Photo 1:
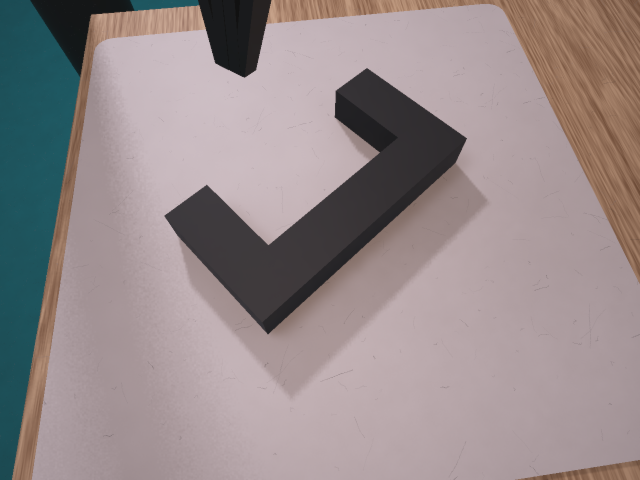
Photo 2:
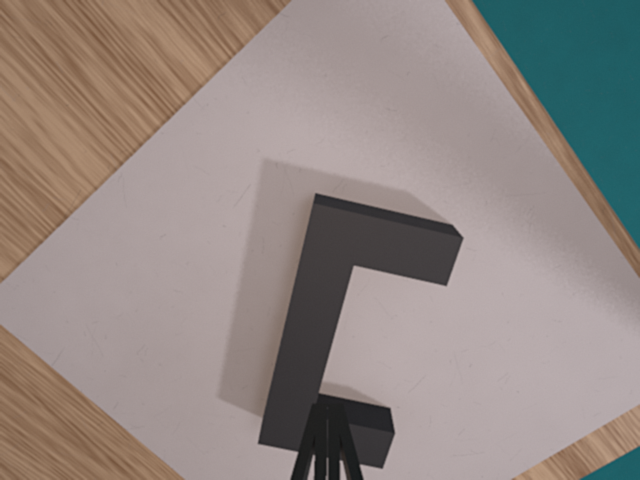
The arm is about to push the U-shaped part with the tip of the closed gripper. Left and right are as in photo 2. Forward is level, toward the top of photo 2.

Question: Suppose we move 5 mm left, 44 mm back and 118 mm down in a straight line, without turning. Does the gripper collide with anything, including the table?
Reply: No
